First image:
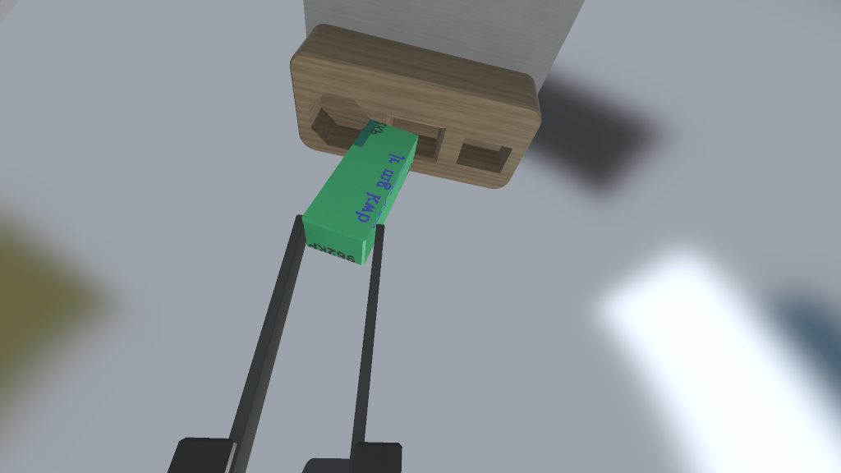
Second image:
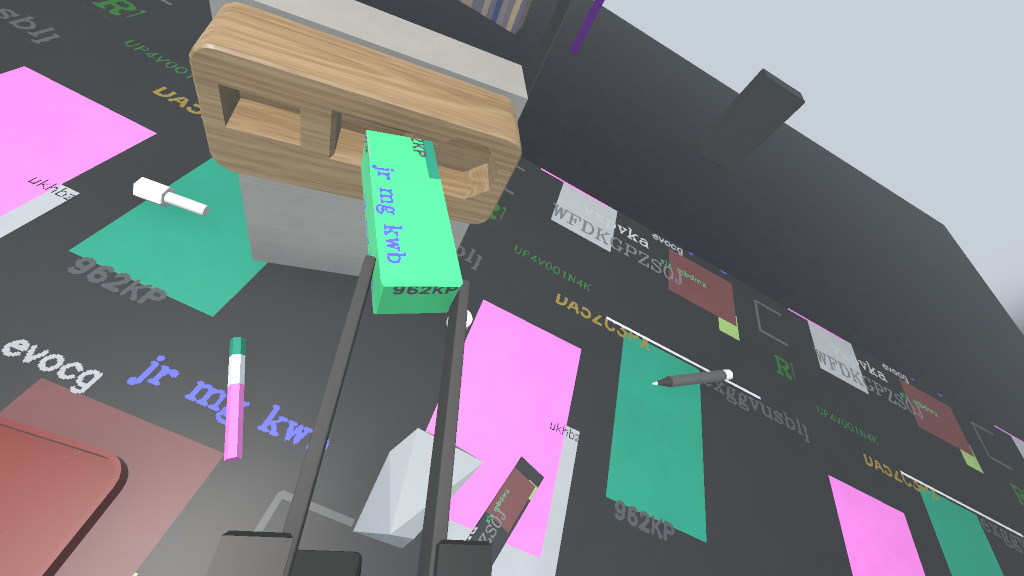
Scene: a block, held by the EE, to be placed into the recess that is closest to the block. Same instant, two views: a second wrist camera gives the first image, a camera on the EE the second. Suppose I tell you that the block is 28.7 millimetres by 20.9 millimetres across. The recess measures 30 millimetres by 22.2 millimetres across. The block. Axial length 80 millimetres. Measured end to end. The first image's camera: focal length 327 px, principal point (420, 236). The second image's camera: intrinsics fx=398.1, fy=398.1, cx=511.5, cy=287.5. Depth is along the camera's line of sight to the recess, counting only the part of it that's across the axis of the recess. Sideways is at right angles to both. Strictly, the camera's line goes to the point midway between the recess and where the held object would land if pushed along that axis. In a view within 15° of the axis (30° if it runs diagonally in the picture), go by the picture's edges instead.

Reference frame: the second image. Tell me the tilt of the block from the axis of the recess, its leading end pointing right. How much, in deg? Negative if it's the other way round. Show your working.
Leading end at (396, 153)
50 mm back along its center line: (408, 237)
If it were straight, that would be at (386, 234)
The difference has a component of 22.3 px right
At about 2.62 px/mm, that's 22.3 / 2.62 = 8.5 mm
Its rear end leans asin(8.5 / 50) = 10° that way, so its leading end points left
Answer: -10
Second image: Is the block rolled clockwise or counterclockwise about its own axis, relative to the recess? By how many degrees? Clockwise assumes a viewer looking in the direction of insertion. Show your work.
Across its leading end, its midline runs from (365, 148) to (424, 157)
Matched to the recess, that would run from (365, 148) to (424, 157)
So it's rolled about 0°
Answer: 0°
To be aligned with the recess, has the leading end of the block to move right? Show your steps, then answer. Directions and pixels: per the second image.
Leading end at (396, 153), recess at (370, 146)
Gap along the axis ≈ 2.4 mm
Pushed straight in, it lands at (396, 149)
Its miss has a component of 26.6 px right
Scale that way ≈ 2.31 px/mm
Offset = 26.6 / 2.31 = 11.5 mm
Answer: No
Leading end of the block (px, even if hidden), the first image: (392, 141)
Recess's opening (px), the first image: (413, 140)
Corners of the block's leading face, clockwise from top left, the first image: (372, 120), (417, 135), (411, 161), (370, 146)
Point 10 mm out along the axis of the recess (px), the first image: (410, 151)
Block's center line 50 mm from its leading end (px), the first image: (359, 198)
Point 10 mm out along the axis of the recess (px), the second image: (367, 160)
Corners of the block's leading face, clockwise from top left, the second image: (368, 130), (429, 141), (420, 172), (363, 164)
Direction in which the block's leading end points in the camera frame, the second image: [-0.24, -0.84, 0.48]
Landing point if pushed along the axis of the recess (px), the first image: (393, 138)
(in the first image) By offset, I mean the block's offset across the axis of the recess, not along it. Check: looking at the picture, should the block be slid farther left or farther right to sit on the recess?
Farther right
